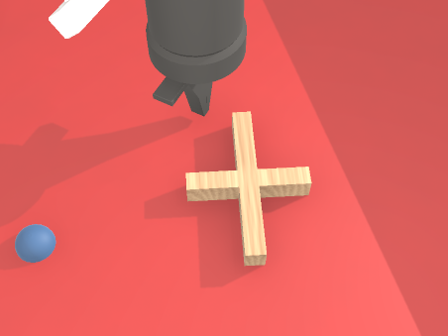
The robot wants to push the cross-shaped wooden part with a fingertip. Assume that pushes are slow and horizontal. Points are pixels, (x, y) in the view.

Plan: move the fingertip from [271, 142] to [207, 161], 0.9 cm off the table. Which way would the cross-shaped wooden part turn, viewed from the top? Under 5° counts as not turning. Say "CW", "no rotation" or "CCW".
CCW
